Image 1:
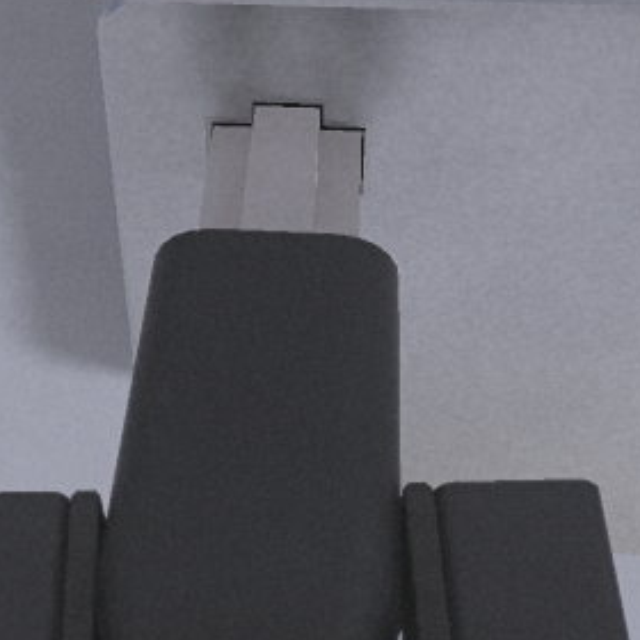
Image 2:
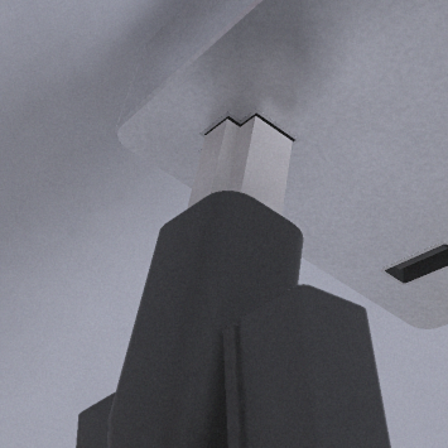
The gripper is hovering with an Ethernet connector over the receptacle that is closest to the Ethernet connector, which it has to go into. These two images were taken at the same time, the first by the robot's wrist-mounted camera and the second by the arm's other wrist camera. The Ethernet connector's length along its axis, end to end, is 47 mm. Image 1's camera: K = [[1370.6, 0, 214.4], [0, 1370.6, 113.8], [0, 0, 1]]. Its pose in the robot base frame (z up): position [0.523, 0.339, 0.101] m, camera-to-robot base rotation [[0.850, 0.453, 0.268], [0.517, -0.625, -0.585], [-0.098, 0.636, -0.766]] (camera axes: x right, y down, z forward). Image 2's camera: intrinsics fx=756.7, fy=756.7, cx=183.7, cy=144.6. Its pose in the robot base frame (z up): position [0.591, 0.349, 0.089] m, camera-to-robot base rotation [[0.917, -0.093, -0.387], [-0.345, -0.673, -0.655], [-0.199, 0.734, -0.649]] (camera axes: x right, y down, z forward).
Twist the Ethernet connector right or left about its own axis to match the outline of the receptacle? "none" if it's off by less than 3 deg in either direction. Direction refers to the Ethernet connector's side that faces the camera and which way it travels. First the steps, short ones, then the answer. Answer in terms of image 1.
Across its leading end, its midline runs from [215, 155] to [360, 161]
Matched to the receptacle, that would run from [215, 155] to [360, 161]
So it's rolled about 0°
=> none
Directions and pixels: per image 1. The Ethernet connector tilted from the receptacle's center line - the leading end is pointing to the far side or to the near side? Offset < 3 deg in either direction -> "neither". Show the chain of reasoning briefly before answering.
If it were straight, the Ethernet connector would be seen about 41° from end-on
It's seen about 41° from end-on
Its tail end leans 41 - 41 = 0°
=> neither
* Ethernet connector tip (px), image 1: [287, 158]
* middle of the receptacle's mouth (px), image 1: [287, 158]
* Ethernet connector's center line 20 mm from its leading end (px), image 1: [271, 350]
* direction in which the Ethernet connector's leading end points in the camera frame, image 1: [0.10, -0.64, 0.77]
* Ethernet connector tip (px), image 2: [247, 146]
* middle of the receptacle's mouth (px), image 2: [248, 146]
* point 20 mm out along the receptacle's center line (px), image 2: [224, 266]
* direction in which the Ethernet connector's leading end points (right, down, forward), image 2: [0.20, -0.73, 0.65]
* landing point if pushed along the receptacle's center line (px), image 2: [247, 145]
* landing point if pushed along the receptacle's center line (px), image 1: [287, 157]
